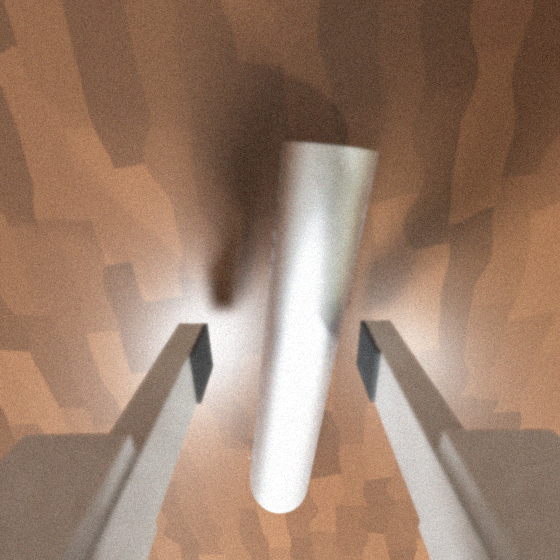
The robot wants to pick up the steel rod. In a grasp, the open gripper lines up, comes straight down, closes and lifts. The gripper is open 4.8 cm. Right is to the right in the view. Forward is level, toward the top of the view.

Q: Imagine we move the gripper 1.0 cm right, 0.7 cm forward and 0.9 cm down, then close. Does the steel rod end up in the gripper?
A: Yes.
